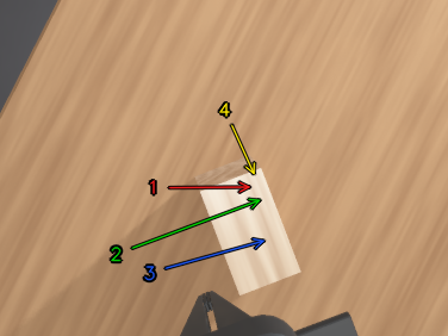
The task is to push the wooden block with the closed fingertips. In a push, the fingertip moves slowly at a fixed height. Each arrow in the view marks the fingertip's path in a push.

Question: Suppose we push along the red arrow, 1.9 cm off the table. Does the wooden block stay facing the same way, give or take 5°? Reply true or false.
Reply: false
